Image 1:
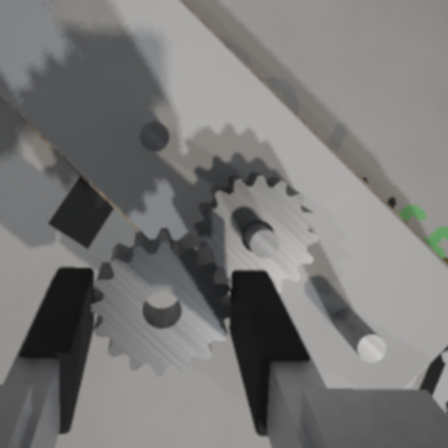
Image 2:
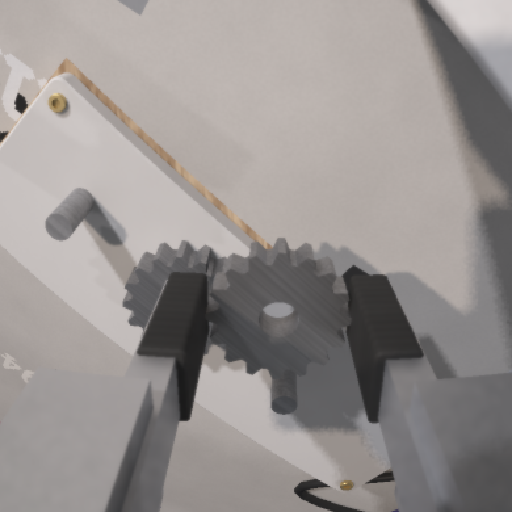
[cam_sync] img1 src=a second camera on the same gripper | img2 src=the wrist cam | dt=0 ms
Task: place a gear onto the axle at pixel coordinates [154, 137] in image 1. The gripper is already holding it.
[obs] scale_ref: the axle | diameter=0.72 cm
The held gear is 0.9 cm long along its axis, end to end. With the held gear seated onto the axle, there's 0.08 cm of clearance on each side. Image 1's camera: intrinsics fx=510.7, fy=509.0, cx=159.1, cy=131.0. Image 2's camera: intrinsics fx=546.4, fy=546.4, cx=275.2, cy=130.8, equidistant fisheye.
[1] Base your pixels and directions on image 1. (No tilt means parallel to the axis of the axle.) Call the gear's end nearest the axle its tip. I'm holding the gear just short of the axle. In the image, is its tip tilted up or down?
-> Up
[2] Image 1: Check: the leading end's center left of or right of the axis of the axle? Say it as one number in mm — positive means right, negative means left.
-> +1.6
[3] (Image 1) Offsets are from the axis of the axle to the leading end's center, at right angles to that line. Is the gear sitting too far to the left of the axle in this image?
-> No
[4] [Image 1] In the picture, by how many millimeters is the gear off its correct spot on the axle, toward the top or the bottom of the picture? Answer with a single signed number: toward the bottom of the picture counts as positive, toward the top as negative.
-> +37.2 mm
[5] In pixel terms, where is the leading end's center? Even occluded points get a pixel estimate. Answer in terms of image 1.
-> [161, 291]
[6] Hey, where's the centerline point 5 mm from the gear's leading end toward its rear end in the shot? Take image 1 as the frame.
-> [161, 301]
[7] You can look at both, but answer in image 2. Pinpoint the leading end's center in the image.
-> [278, 301]
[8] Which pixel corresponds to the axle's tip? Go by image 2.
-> [284, 405]
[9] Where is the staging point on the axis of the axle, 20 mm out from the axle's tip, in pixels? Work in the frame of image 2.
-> [283, 459]
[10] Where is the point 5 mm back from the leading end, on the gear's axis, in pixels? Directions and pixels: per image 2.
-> [278, 311]
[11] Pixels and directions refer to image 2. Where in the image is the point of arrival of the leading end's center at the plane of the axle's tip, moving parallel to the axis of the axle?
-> [278, 294]
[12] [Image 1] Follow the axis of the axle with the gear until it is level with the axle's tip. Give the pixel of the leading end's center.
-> [161, 286]
